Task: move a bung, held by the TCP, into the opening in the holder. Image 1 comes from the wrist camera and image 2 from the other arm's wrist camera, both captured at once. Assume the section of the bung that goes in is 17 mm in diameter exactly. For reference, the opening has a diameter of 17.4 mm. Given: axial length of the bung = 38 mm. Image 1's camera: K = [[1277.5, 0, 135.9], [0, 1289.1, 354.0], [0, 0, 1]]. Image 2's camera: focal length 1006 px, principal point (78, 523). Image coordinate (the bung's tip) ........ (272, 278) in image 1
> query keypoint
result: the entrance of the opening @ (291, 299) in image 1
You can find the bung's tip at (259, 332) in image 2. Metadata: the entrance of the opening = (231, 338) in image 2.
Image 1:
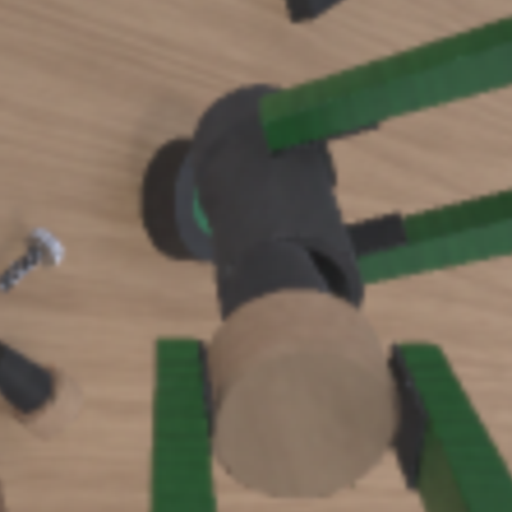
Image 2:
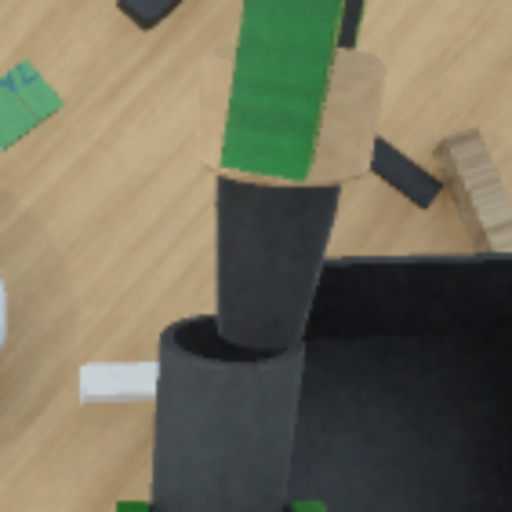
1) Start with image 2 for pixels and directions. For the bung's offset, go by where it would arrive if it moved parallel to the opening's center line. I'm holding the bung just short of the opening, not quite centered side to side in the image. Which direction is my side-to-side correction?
Leftward.

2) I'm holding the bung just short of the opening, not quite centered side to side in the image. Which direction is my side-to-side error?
Rightward.

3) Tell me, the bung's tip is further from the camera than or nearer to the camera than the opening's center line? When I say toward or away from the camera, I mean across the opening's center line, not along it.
further

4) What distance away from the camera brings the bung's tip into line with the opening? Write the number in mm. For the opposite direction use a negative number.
-2.6

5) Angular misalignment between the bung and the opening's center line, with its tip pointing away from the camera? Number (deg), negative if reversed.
0.3

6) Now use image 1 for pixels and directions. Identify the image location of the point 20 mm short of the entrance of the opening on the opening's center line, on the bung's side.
(307, 373)

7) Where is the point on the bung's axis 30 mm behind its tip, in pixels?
(296, 391)

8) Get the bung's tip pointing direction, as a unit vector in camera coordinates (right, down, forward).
[-0.01, -0.52, 0.85]

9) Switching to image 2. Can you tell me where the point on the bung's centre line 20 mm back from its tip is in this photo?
(276, 197)

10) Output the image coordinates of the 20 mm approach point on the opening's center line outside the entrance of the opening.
(244, 202)

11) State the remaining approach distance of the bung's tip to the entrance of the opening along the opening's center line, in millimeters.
0.3 mm

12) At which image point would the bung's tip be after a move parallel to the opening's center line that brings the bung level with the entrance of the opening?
(259, 334)

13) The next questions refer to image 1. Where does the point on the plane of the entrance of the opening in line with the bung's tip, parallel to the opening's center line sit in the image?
(272, 277)

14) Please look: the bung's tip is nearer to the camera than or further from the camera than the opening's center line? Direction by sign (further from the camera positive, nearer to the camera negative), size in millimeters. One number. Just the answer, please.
-4.3

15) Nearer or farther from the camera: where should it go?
farther
